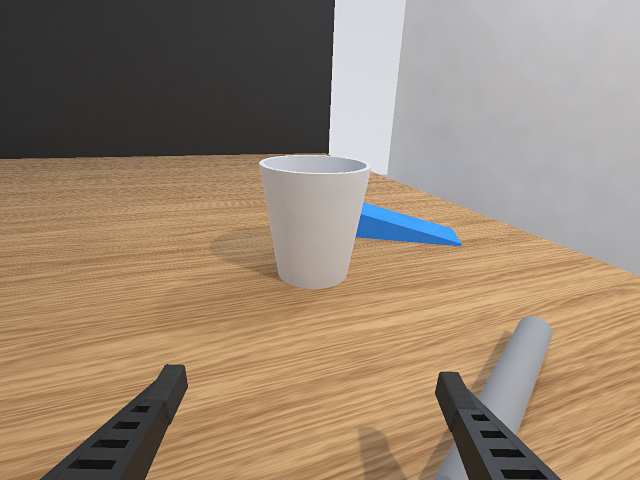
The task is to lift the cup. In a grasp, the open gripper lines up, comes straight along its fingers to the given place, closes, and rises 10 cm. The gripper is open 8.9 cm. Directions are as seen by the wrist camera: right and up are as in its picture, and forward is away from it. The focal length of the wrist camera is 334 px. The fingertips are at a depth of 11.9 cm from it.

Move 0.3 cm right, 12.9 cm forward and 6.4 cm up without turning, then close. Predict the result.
It slips out as the fingers close.

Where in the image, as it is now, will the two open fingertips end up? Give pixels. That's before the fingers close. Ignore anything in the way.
[260, 219] and [380, 222]

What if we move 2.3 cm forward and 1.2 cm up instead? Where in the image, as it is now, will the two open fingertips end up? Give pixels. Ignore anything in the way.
[208, 325] and [417, 331]

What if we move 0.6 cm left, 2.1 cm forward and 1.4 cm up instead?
[192, 321] and [404, 327]

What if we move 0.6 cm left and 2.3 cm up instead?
[171, 309] and [420, 316]

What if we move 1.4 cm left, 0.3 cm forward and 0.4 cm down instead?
[153, 382] and [396, 388]
